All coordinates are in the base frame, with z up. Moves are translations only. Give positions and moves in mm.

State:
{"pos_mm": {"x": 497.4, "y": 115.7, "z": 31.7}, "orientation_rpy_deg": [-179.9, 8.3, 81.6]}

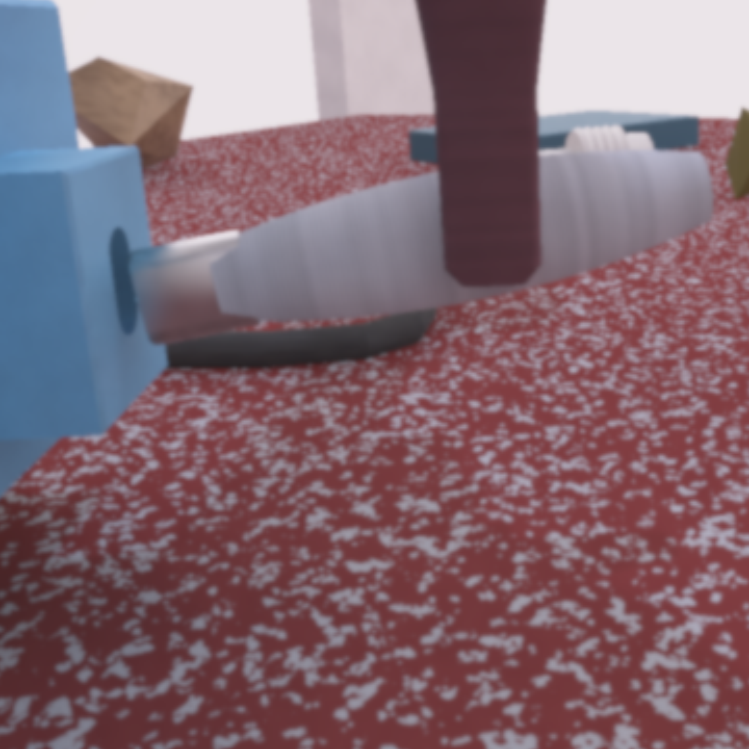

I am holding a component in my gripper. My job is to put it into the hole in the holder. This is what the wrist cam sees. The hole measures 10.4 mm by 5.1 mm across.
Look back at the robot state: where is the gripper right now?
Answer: {"x": 497.4, "y": 115.7, "z": 31.7}
